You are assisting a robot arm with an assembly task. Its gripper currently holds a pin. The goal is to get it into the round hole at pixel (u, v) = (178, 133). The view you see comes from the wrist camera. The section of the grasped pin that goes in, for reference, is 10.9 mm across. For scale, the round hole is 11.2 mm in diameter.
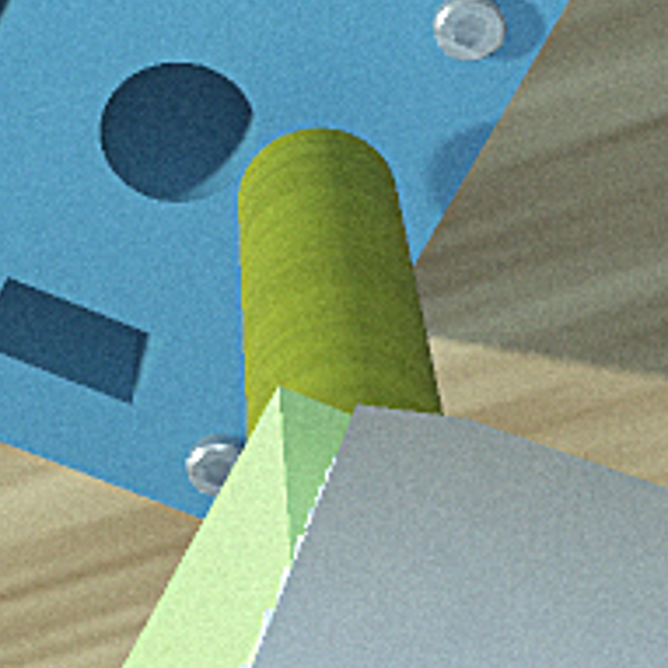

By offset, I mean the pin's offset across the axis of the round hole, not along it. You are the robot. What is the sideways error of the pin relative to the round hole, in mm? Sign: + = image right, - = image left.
+9.5 mm
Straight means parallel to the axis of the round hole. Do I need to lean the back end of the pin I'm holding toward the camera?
No.
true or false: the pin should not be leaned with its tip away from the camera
true
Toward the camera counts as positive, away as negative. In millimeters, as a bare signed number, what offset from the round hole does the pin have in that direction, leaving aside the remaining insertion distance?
-2.0
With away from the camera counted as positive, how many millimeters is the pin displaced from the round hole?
2.0 mm
